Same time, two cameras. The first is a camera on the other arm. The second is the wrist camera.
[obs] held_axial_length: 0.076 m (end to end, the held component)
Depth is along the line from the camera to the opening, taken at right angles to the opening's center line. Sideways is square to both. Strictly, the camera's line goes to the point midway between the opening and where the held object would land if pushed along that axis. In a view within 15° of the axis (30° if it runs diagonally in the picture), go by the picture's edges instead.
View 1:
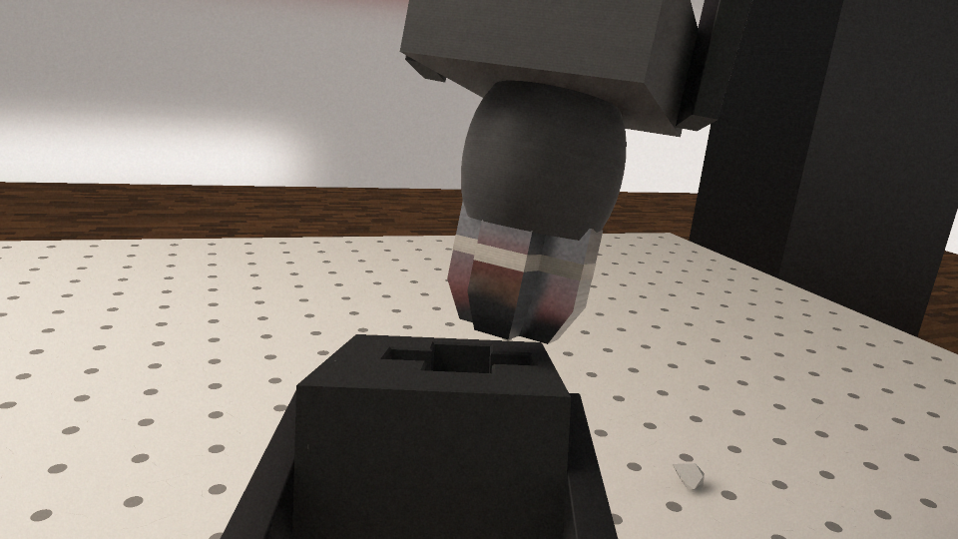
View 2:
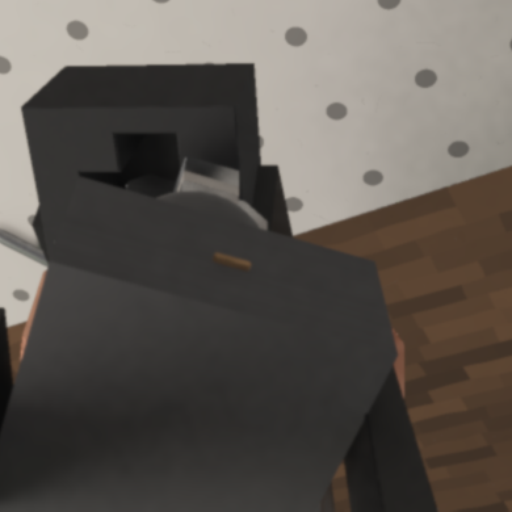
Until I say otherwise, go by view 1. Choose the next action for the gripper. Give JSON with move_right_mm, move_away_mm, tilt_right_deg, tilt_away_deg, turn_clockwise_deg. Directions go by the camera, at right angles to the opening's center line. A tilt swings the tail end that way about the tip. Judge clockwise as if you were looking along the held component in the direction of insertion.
{"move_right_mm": -10.8, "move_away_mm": -2.7, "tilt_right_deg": -9, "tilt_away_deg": 3, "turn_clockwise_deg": -23}

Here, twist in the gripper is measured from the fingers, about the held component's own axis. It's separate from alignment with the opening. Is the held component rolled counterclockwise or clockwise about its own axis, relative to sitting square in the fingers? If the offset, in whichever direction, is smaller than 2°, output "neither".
clockwise

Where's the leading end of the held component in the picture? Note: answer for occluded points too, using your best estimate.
[508, 329]

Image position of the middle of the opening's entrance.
[460, 355]

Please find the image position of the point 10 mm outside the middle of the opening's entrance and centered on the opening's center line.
[462, 312]

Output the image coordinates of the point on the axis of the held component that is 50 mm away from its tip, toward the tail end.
[554, 113]

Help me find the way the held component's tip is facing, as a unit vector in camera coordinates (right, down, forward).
[-0.20, 0.97, 0.12]

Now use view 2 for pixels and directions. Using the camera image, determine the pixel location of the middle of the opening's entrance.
[153, 200]

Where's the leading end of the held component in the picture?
[192, 203]

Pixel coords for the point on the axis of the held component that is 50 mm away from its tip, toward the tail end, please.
[178, 348]

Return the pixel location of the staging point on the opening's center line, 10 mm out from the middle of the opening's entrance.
[142, 220]

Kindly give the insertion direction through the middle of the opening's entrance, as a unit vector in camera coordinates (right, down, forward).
[0.14, -0.42, 0.90]

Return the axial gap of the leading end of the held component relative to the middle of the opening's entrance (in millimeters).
6.2 mm

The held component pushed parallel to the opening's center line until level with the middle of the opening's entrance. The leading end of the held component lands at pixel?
[198, 191]

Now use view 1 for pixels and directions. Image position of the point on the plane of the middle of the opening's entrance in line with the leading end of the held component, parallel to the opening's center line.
[507, 355]

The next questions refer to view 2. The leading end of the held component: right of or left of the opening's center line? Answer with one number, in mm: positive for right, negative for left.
+8.2

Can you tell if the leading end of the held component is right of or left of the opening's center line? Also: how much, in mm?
right, 8.2 mm
